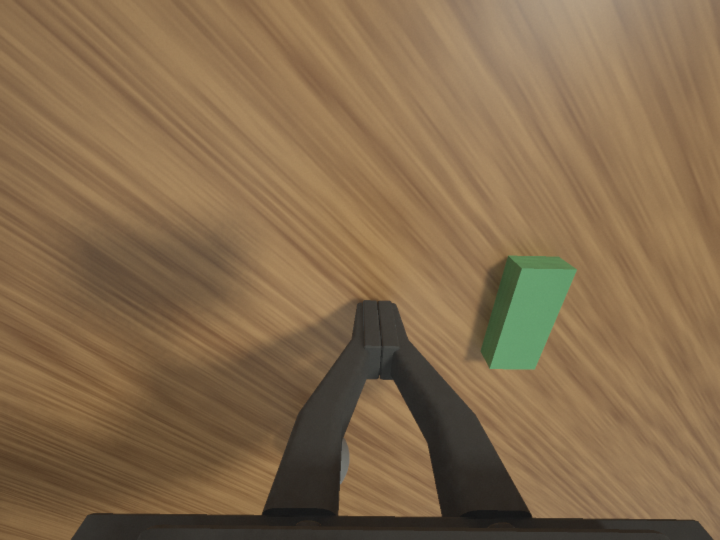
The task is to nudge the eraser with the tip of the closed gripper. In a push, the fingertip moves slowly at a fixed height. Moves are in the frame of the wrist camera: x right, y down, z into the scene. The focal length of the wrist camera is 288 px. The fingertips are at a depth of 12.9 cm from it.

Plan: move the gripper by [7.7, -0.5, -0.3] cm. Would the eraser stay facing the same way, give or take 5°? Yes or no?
No

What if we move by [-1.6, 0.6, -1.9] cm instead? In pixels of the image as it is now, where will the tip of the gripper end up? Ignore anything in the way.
[336, 338]

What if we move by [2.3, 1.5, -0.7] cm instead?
[431, 352]
